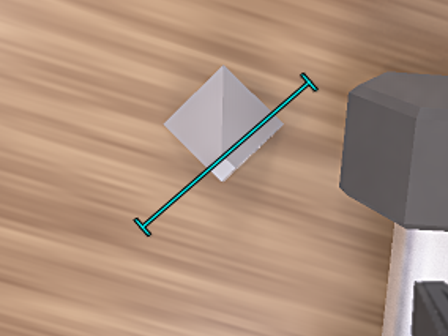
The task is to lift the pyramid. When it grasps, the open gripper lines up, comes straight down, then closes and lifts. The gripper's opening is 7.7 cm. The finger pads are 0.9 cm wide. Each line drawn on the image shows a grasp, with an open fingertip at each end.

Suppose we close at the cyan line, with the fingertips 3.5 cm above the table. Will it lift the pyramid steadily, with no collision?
Yes.
